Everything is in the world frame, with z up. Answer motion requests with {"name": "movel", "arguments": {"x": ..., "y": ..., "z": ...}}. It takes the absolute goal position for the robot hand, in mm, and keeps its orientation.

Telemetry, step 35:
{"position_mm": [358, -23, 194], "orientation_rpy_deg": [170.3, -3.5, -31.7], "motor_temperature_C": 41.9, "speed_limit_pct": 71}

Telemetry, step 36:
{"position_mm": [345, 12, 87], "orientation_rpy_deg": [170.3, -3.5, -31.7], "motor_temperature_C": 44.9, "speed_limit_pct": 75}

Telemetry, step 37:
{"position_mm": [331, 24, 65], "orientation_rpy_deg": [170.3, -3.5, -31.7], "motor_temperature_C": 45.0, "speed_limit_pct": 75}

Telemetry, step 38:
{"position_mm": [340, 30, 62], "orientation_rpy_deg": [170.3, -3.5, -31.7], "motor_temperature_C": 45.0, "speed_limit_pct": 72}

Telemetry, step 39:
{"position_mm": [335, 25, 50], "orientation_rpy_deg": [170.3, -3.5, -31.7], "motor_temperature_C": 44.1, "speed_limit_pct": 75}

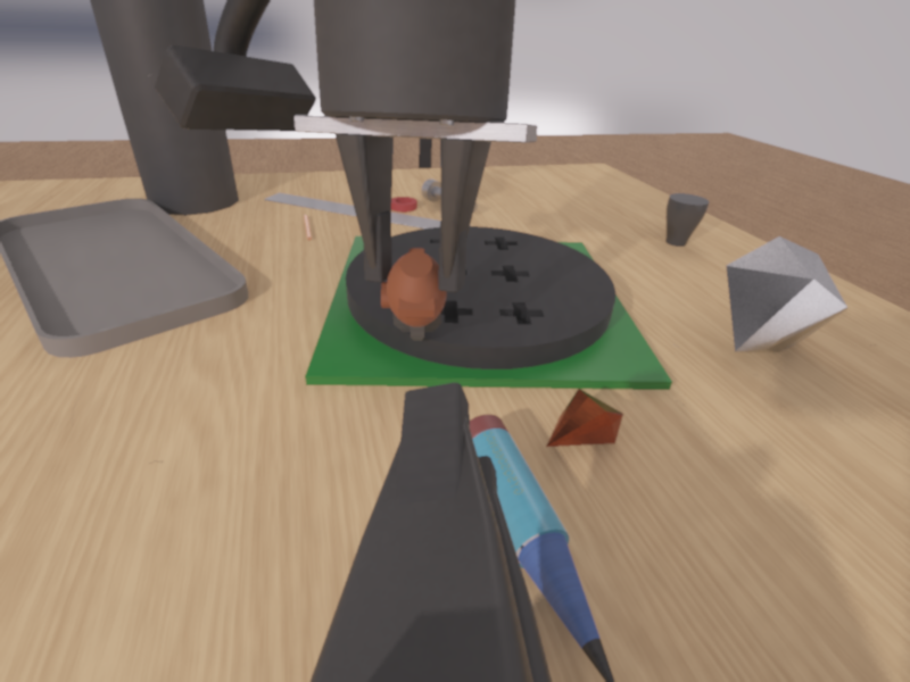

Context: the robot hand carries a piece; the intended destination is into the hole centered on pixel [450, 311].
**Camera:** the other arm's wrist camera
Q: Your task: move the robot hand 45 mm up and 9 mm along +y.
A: {"name": "movel", "arguments": {"x": 335, "y": 34, "z": 95}}
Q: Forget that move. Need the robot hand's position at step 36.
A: [345, 12, 87]
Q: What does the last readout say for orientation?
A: [170.3, -3.5, -31.7]
